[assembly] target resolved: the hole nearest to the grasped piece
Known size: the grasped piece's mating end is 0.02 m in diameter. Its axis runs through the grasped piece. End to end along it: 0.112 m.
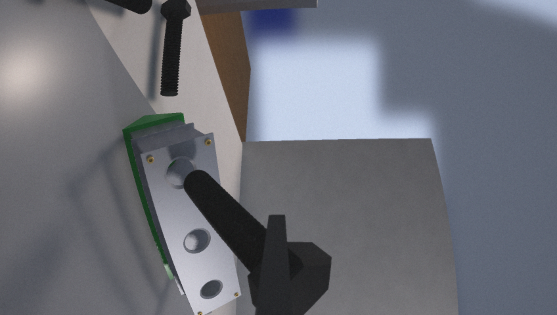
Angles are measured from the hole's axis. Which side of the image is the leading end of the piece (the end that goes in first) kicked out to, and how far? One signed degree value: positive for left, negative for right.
-3°

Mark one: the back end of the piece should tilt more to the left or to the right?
right

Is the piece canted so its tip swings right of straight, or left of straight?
Right

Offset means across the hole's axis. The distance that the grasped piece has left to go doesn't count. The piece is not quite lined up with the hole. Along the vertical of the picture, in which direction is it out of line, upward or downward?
Downward

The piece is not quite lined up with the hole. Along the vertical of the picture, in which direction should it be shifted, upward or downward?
Upward

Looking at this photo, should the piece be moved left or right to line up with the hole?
It should be moved left.
